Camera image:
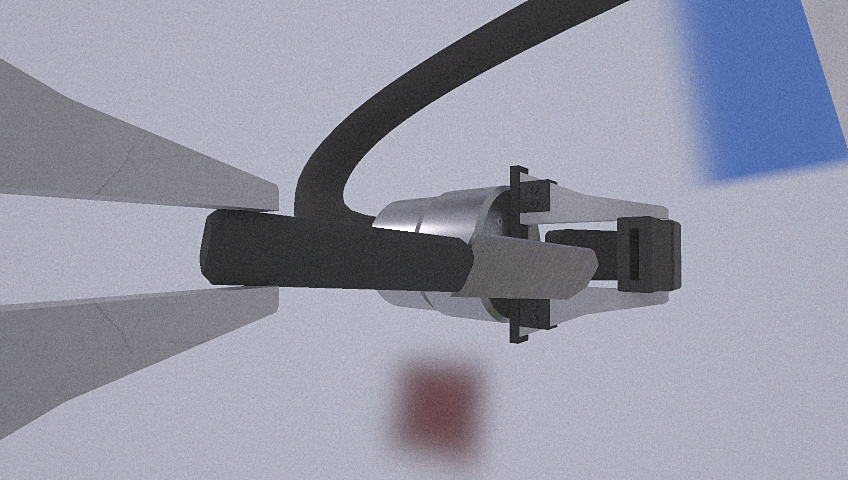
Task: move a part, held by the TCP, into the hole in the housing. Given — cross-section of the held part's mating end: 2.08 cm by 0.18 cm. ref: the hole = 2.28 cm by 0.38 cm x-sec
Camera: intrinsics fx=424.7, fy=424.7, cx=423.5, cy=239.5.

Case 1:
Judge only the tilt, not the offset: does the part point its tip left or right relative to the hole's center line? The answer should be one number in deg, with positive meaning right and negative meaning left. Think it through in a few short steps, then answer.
Tip at [591, 275]
50 mm back along its center line: [498, 268]
If it were straight, that would be at [532, 280]
The difference has a component of 36.1 px left
At about 3.0 px/mm, that's 36.1 / 3.0 = 12.0 mm
Its rear end leans asin(12.0 / 50) = 14° that way, so its tip points right
Answer: +14

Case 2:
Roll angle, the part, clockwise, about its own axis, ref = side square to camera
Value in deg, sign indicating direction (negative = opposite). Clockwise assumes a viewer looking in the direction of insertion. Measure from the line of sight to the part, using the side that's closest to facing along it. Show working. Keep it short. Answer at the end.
Across its tip, its midline runs from [585, 286] to [597, 264]
Square to the camera, that would run from [591, 288] to [592, 262]
So it's rolled about 28° clockwise
Answer: +28

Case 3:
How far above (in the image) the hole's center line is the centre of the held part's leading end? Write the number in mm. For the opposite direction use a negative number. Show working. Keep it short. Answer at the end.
Tip at [591, 275], hole at [634, 254]
Gap along the axis ≈ 36.2 mm
Pushed straight in, it lands at [620, 273]
Its miss has a component of 18.9 px down in the image
Scale that way ≈ 2.28 px/mm
Offset = 18.9 / 2.28 = 8.3 mm
Answer: -8.3

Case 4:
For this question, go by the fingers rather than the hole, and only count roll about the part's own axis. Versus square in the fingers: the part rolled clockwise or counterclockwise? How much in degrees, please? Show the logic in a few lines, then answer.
Across its tip, its midline runs from [585, 286] to [597, 264]
Square in the fingers, that would run from [591, 288] to [592, 262]
So it's rolled about 29° clockwise
Answer: Clockwise, 29°

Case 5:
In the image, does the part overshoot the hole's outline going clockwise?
Yes.

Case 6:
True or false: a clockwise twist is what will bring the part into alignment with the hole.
False

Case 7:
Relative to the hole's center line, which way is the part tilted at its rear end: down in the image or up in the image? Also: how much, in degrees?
Up, 4°

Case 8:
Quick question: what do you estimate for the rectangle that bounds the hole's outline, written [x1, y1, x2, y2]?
[629, 228, 639, 280]

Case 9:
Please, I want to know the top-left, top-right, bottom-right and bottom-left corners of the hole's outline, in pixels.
[629, 228], [638, 228], [639, 280], [629, 280]

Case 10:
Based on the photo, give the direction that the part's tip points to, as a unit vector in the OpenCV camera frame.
[0.81, 0.09, 0.58]

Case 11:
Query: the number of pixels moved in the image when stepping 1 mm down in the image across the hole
2.3
